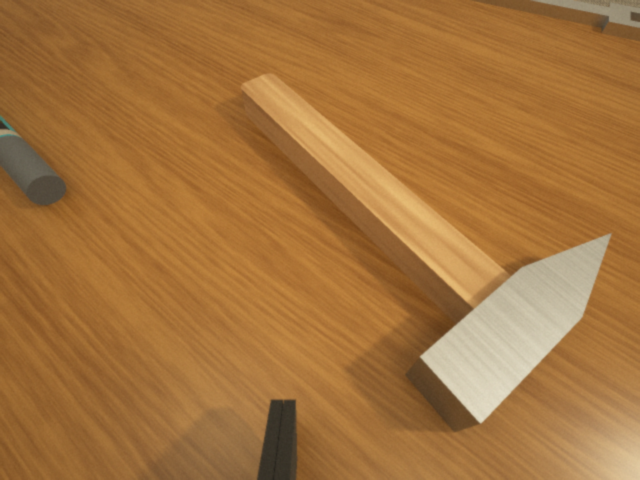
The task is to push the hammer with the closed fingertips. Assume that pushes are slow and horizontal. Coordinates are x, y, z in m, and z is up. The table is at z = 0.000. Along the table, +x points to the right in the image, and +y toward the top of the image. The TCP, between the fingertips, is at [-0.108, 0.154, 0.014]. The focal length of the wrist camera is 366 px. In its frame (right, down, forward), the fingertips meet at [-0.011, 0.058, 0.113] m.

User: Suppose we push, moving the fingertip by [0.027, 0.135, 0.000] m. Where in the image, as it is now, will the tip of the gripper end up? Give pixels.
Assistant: [351, 132]

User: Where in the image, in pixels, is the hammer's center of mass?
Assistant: [487, 308]

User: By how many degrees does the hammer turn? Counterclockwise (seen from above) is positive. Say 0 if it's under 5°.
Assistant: -16
